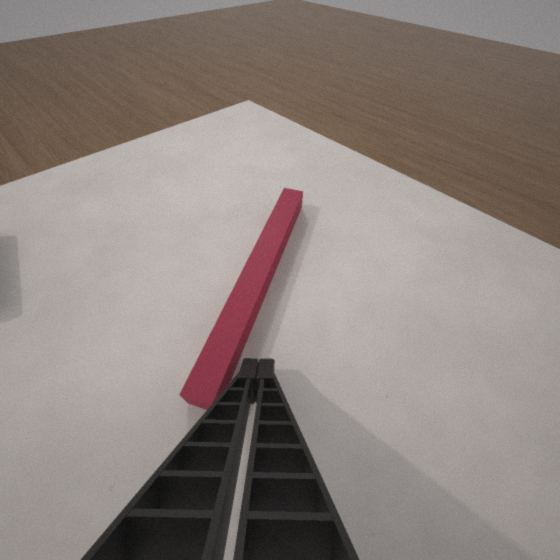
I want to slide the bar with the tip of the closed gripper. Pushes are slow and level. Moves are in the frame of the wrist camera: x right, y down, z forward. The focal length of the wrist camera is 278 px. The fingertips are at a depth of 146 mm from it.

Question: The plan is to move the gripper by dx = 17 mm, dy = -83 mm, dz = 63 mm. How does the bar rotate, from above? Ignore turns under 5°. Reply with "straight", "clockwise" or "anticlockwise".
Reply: straight

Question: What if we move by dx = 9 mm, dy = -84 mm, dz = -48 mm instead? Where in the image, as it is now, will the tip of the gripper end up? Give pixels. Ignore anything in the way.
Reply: (274, 176)

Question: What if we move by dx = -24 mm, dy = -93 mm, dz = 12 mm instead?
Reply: (217, 199)
